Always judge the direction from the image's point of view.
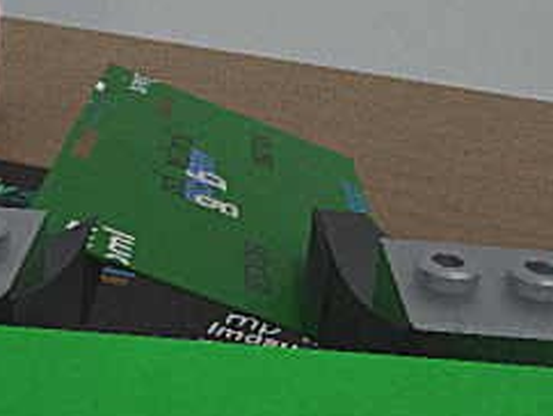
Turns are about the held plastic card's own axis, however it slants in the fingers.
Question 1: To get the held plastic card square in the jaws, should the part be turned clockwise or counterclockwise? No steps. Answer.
counterclockwise
